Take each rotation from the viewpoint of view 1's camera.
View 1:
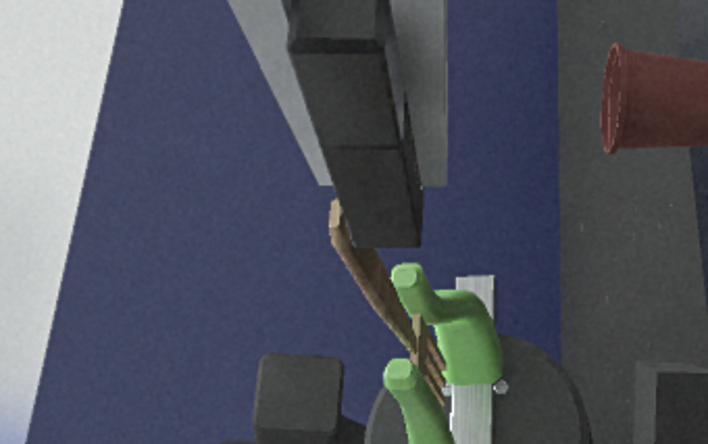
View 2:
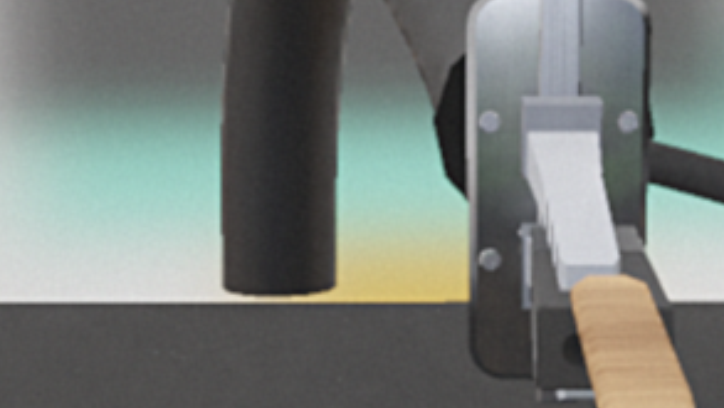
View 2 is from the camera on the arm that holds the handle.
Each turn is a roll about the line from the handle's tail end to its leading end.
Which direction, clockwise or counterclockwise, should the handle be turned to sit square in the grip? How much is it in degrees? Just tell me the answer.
0°
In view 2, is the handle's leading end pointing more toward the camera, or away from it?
Away
